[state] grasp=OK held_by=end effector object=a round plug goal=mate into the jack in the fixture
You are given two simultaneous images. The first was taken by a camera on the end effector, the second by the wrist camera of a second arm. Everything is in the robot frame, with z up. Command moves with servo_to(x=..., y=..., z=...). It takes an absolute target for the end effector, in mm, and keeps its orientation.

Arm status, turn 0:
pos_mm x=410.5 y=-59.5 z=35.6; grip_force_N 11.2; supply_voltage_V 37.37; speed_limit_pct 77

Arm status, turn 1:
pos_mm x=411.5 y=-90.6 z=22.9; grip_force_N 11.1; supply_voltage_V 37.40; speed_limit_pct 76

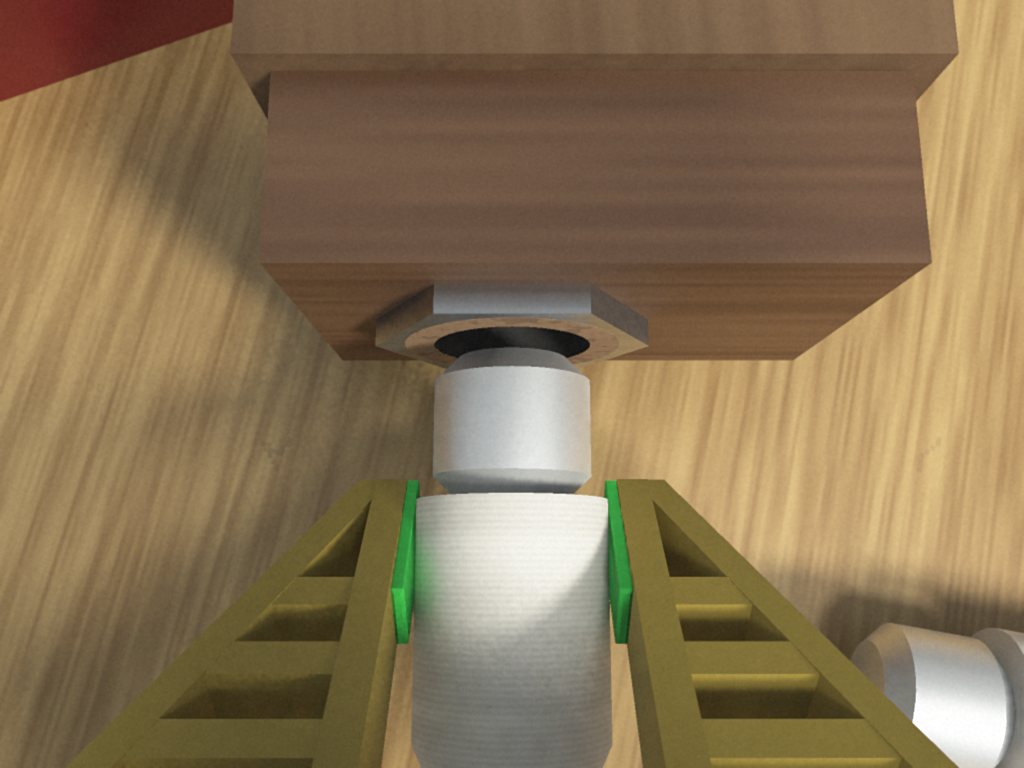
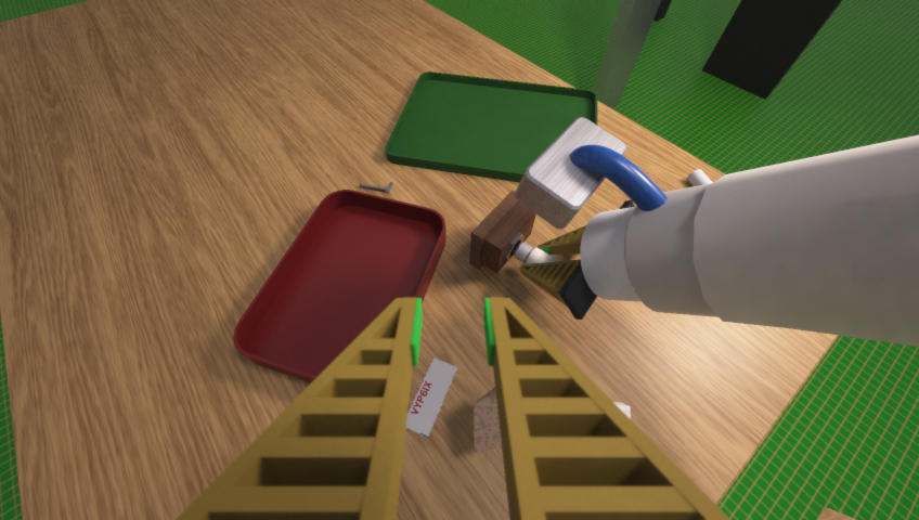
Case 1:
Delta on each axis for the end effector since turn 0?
x=1.0 y=-31.1 z=-12.7
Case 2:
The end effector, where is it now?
x=411.5 y=-90.6 z=22.9
